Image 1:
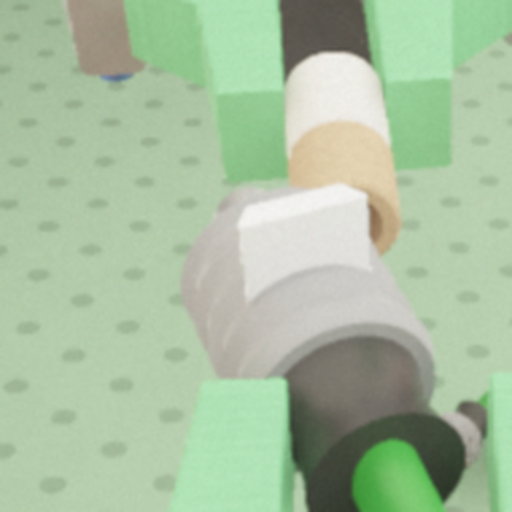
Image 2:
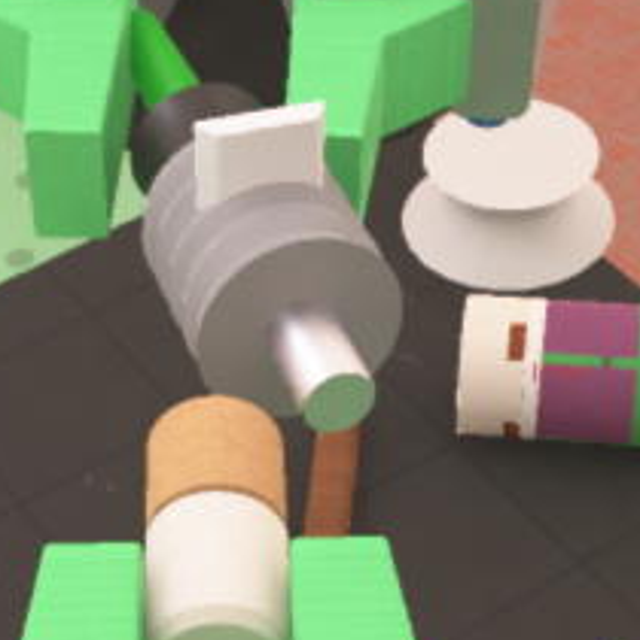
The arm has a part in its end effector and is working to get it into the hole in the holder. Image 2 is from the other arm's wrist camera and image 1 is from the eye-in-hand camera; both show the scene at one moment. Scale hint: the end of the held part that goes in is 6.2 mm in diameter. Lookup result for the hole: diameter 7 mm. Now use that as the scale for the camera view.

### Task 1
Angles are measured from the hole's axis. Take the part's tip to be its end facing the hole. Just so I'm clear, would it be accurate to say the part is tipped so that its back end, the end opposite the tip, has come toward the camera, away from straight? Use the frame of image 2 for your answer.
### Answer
Yes

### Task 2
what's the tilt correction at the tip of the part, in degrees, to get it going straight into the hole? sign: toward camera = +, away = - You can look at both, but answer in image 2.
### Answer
+2°

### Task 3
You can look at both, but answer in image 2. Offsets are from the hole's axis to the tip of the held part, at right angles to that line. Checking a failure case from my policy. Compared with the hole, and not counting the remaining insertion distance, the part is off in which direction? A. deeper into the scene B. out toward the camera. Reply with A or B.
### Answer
B

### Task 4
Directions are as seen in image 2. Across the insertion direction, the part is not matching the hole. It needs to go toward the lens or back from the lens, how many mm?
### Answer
Back from the lens, 2.9 mm.
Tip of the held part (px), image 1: (244, 213)
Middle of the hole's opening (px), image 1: (347, 227)
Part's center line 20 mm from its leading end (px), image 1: (311, 339)
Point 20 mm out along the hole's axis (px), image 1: (362, 364)
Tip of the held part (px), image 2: (339, 402)
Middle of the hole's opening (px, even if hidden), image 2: (215, 445)
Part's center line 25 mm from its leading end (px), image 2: (245, 229)
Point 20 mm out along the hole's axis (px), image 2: (212, 297)
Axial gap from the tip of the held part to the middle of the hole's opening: 1.0 mm
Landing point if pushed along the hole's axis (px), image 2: (340, 410)
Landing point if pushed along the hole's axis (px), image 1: (243, 207)
